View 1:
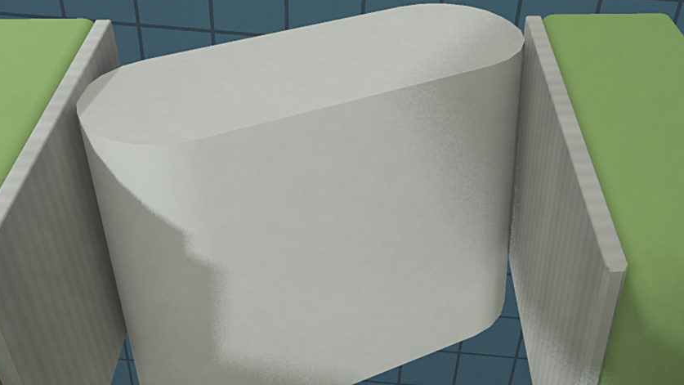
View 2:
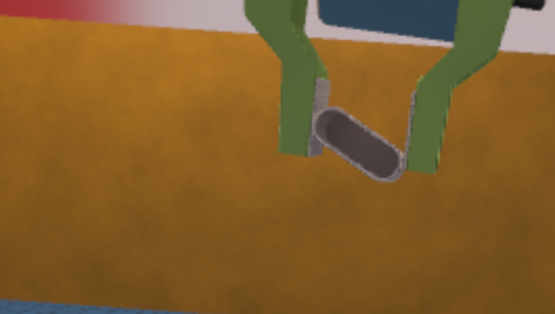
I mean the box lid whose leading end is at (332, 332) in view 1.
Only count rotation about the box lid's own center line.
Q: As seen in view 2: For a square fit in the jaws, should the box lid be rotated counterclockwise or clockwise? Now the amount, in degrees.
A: 27° counterclockwise

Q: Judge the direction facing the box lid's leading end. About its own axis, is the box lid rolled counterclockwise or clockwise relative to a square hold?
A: clockwise

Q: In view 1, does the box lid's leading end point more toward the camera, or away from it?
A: away

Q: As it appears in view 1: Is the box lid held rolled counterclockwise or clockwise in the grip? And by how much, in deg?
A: 27° counterclockwise
